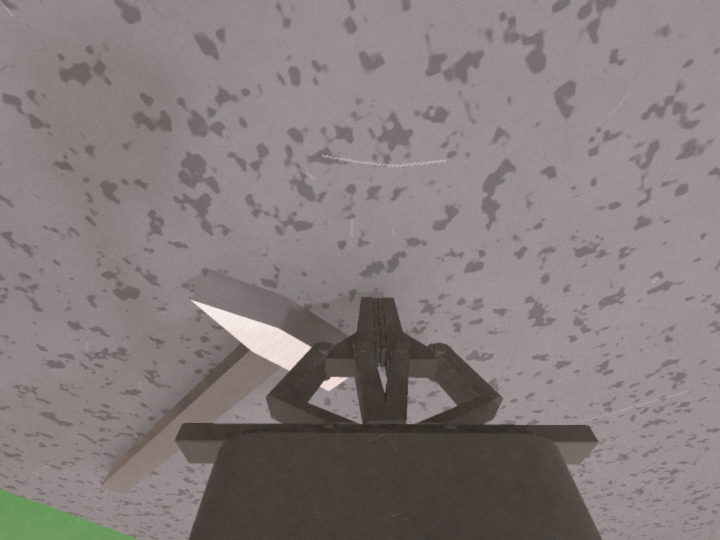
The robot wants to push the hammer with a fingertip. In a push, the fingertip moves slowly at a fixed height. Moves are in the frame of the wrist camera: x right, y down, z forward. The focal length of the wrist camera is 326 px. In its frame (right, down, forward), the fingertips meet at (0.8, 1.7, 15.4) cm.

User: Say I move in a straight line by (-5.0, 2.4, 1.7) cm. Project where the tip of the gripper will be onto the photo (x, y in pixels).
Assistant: (280, 347)

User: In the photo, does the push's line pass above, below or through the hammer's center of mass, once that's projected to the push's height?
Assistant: Through it

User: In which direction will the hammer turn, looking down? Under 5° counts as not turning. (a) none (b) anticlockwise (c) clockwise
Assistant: a

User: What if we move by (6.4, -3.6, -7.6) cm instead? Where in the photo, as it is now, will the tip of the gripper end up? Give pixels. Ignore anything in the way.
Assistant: (656, 192)
